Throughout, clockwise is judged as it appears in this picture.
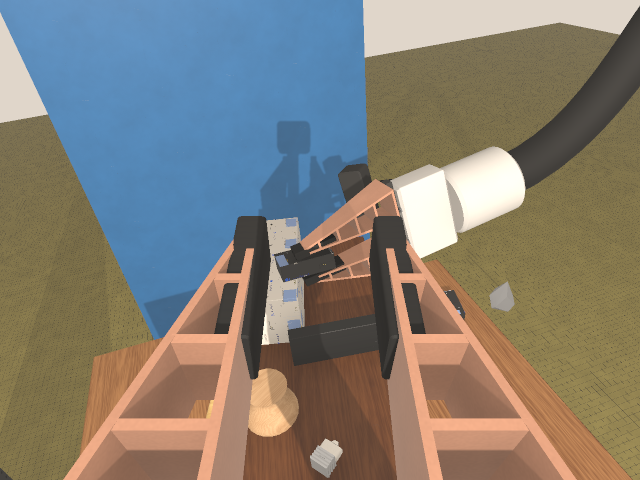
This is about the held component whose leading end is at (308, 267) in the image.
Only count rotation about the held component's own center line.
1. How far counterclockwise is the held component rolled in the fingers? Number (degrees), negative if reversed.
-9
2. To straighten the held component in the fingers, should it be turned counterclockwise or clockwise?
counterclockwise
